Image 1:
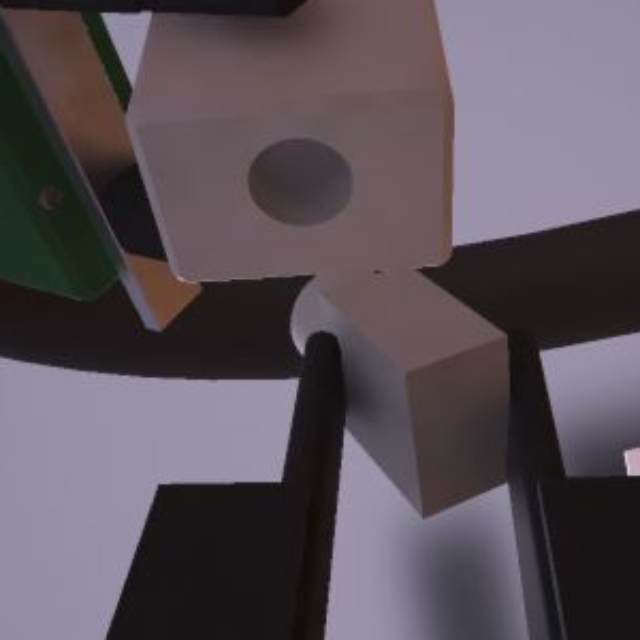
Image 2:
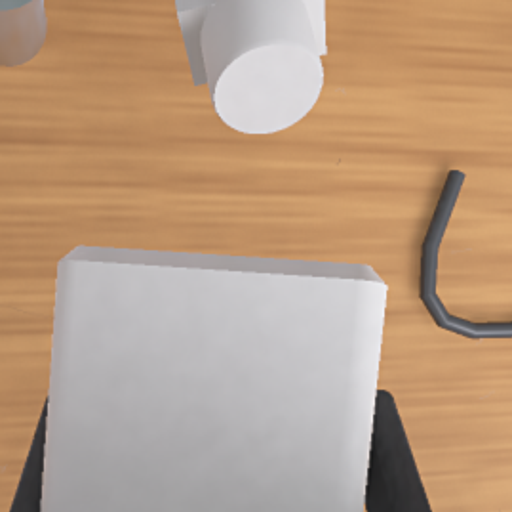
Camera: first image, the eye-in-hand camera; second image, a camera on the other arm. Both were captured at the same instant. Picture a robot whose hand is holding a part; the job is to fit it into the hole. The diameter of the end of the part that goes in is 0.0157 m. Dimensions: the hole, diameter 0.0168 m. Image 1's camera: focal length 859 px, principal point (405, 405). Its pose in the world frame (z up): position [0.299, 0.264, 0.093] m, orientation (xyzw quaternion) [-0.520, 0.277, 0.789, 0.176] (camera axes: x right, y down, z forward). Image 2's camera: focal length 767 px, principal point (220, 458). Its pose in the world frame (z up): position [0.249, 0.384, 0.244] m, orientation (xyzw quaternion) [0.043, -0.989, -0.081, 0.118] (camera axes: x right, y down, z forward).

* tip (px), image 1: (340, 315)
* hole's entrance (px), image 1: (301, 184)
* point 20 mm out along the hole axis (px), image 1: (299, 267)
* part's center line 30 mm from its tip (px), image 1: (443, 411)
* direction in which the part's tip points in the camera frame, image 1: [-0.46, -0.45, 0.76]
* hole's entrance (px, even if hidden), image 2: (220, 285)
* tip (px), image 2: (267, 92)
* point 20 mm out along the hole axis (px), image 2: (234, 131)
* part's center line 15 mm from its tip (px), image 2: (250, 14)
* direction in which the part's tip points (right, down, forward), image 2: [0.14, 0.92, -0.37]
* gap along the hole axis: 27.1 mm
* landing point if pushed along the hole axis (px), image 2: (249, 292)
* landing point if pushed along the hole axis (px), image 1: (336, 198)
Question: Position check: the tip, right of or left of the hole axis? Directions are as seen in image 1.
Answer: right
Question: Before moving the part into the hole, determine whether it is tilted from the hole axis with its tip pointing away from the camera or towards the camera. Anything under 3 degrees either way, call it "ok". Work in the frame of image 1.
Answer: away
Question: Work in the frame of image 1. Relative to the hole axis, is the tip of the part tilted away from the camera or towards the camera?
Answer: away
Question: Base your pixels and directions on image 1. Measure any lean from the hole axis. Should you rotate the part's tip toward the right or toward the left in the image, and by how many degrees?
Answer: Toward the right, 22°
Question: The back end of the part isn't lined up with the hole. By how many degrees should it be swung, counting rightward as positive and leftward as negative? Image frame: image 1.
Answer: -22°
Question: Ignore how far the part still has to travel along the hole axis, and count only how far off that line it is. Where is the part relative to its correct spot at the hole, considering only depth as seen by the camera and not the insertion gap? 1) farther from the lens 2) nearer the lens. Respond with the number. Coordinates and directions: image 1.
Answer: 1
